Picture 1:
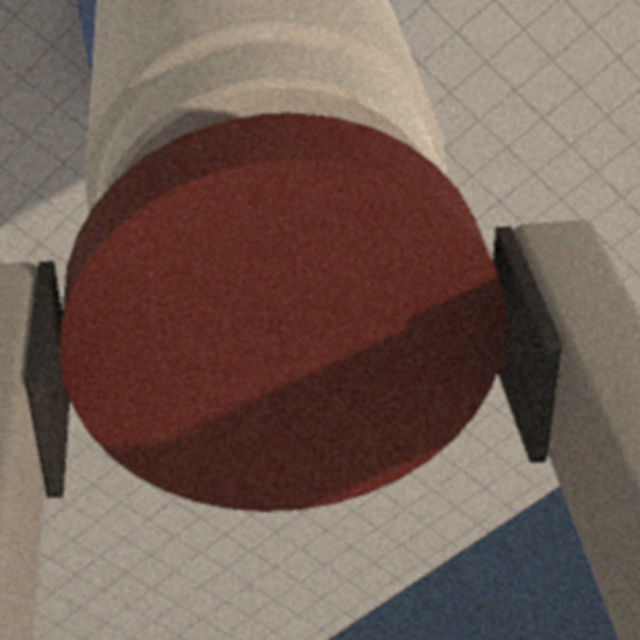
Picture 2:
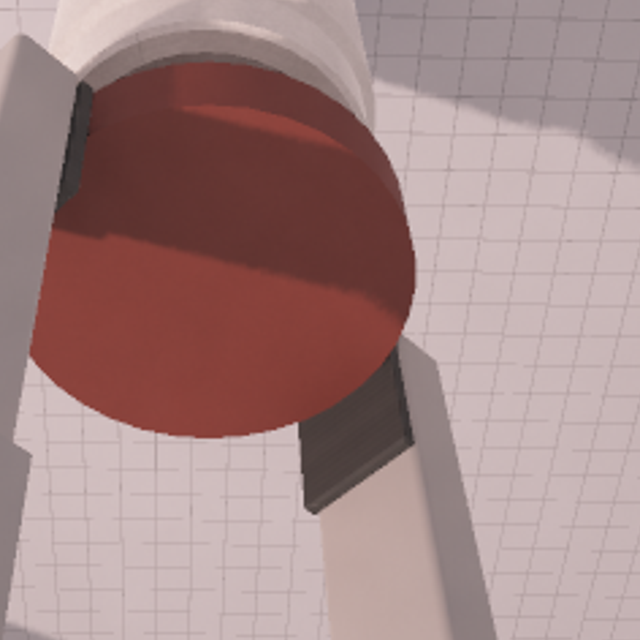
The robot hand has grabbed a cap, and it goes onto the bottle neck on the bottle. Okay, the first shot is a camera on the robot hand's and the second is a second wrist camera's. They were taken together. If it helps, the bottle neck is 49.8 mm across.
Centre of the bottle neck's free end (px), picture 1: (274, 243)
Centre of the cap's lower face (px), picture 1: (275, 299)
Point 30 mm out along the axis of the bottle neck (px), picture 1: (295, 380)
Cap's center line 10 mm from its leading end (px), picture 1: (282, 346)
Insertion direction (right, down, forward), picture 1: [-0.03, -0.59, 0.81]
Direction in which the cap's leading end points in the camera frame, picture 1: [-0.03, -0.59, 0.81]
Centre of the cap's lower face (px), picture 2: (208, 235)
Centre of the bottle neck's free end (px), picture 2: (205, 175)
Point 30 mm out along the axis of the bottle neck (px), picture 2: (204, 301)
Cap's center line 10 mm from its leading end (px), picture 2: (208, 279)
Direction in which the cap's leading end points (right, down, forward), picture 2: [0.01, -0.54, 0.84]
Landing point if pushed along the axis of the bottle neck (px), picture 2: (208, 181)
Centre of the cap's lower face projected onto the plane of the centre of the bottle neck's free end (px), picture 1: (266, 240)
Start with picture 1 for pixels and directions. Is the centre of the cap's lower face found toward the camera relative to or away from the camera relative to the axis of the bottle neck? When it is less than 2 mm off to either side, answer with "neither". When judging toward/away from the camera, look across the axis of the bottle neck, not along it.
neither
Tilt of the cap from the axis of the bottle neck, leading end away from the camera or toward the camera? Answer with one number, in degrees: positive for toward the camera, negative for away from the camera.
0
